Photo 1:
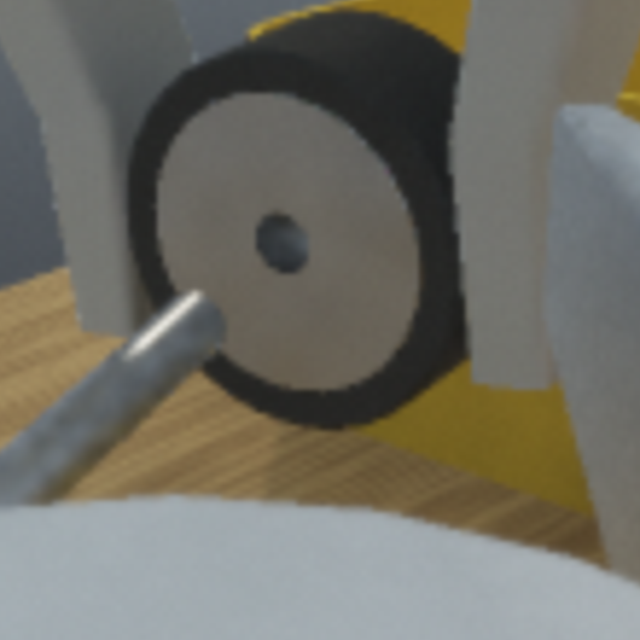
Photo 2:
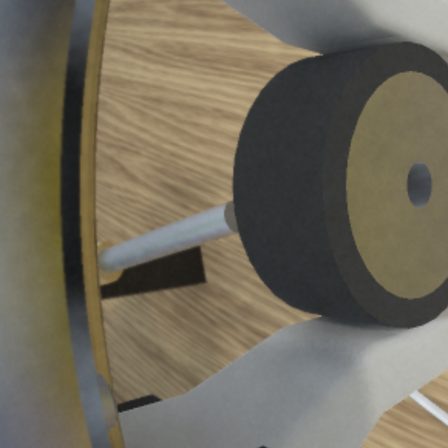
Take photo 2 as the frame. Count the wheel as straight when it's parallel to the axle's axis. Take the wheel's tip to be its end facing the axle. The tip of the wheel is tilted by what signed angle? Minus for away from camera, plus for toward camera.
-4°
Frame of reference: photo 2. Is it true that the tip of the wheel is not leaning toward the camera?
Yes
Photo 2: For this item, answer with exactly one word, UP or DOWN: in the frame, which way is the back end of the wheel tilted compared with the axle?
DOWN
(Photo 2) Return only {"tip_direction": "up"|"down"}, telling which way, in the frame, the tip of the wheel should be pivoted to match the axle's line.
{"tip_direction": "down"}
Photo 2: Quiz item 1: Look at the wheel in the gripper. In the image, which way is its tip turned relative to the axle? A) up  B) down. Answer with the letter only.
A
